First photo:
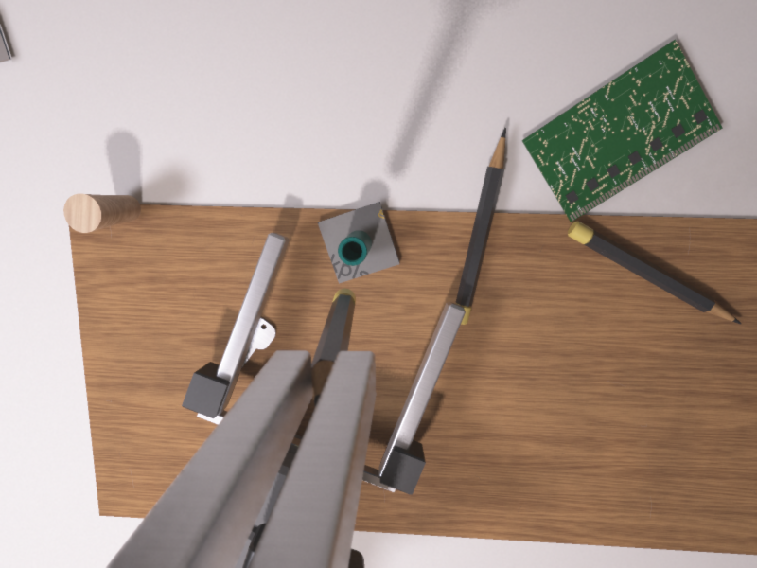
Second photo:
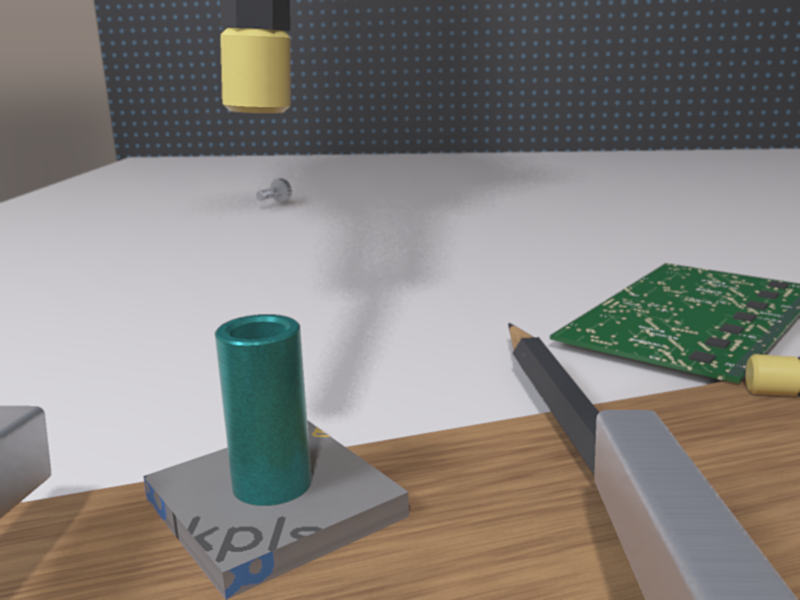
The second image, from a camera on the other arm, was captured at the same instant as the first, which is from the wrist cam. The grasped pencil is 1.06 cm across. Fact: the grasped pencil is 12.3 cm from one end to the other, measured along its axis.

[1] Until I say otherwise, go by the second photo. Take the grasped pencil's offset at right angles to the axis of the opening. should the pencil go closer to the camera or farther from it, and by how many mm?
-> farther from the camera, 16.9 mm
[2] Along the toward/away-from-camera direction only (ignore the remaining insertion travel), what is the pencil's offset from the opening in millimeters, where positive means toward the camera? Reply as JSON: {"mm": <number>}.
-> {"mm": 16.9}
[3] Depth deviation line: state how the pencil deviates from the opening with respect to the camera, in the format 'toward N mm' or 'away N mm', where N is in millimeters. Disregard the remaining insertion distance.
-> toward 16.9 mm
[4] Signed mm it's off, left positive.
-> -3.2 mm
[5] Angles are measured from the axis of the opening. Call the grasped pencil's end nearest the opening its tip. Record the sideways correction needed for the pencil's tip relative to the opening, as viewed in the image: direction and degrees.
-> Right, 4.0°
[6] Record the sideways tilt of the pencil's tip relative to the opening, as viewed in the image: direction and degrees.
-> Left, 4.0°
